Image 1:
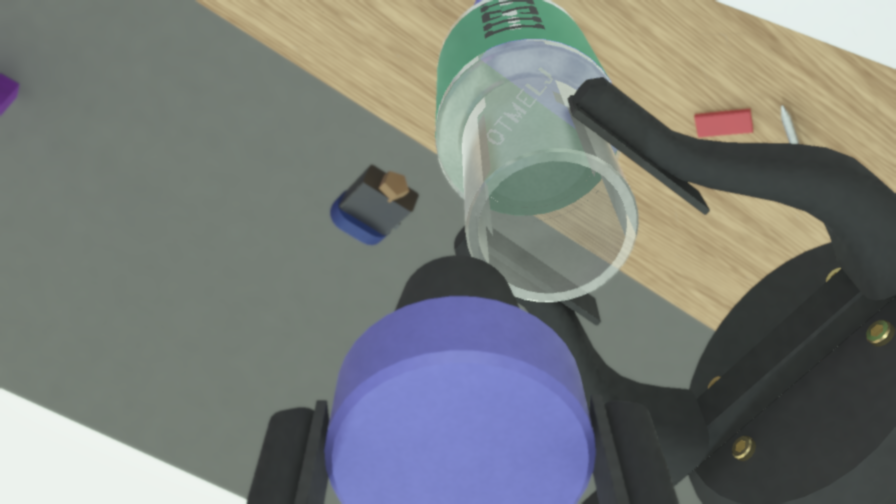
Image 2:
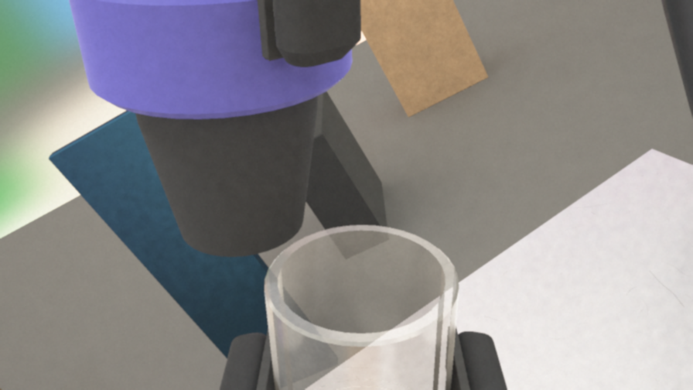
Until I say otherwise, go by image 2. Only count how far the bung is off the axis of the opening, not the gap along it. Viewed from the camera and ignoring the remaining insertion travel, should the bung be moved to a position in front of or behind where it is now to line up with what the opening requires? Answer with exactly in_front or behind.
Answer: in_front

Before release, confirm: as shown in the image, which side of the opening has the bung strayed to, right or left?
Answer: Left

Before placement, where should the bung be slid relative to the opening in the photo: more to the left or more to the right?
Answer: It should be slid more to the right.

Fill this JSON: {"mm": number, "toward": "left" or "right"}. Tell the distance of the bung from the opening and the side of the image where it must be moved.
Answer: {"mm": 16.7, "toward": "right"}
